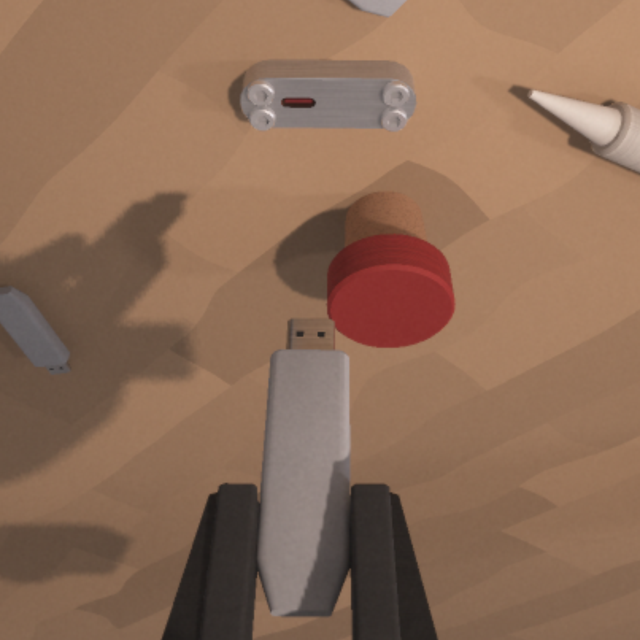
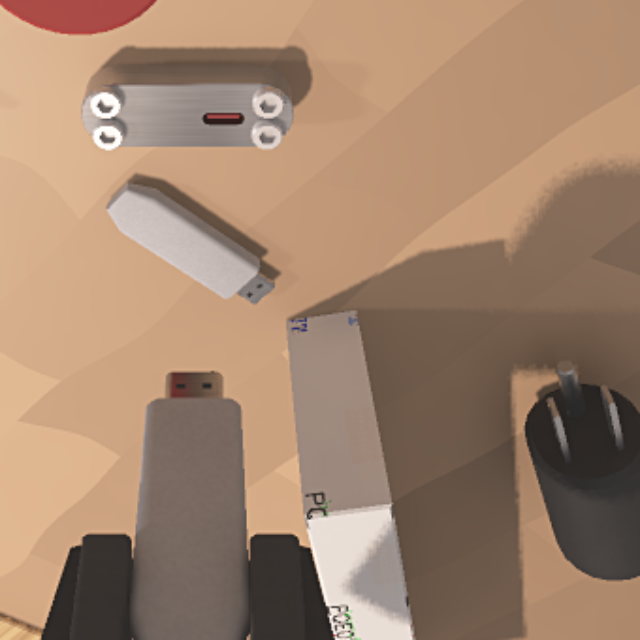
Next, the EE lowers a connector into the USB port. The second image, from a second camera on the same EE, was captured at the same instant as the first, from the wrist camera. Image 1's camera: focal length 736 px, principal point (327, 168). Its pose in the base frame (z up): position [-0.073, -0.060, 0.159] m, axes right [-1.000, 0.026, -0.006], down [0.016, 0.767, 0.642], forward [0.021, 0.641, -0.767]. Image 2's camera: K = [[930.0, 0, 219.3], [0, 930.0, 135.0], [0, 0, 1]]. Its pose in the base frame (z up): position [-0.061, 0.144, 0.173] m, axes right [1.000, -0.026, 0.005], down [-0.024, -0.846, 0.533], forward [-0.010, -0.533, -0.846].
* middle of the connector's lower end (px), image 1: (311, 321)
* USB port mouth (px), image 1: (298, 102)
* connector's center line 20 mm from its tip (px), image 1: (307, 431)
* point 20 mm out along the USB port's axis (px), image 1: (295, 153)
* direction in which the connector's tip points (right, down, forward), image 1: [0.01, -0.71, 0.70]
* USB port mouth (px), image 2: (223, 118)
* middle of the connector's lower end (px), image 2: (194, 376)
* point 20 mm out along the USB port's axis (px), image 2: (224, 173)
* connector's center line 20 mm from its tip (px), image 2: (192, 485)
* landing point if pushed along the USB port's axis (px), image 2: (200, 126)
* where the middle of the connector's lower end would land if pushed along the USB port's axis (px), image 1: (317, 96)
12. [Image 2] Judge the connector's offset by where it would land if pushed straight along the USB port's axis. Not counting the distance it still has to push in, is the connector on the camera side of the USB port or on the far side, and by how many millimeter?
On the far side, 1.8 mm.
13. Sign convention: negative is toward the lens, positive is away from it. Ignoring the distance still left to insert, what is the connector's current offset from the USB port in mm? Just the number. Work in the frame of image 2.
1.8
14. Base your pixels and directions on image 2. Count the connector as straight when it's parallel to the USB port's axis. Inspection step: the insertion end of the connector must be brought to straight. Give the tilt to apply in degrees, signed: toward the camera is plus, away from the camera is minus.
5°
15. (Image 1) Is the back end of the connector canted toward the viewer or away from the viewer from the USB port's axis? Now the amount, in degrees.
6° away
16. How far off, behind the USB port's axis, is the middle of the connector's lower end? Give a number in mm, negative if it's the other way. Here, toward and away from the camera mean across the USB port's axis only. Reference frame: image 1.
-2.0
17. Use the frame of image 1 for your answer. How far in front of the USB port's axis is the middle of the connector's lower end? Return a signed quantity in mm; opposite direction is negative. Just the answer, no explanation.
+2.0
